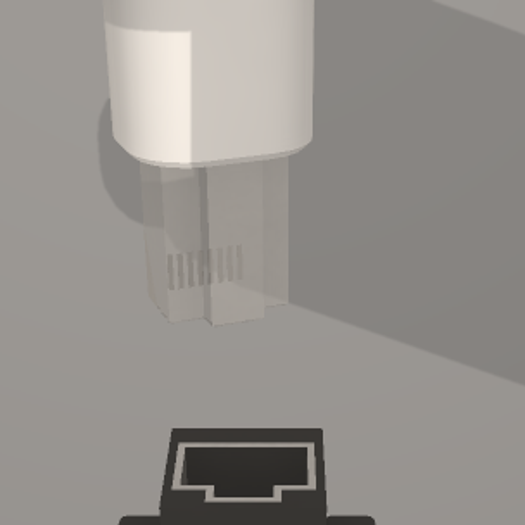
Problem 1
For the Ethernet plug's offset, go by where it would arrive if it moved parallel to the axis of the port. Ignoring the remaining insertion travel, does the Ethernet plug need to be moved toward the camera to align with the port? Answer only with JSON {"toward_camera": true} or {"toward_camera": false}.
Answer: {"toward_camera": true}

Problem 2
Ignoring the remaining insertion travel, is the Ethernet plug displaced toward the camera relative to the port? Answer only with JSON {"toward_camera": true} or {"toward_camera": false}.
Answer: {"toward_camera": false}

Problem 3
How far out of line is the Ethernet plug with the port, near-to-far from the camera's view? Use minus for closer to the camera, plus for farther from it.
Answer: +3.4 mm

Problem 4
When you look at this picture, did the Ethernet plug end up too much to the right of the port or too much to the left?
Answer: left

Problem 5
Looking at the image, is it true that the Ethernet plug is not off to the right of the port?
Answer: Yes

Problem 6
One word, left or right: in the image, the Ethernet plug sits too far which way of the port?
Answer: left

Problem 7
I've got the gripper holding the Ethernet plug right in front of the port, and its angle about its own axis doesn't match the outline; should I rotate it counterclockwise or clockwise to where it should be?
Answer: Rotate it 22° clockwise.
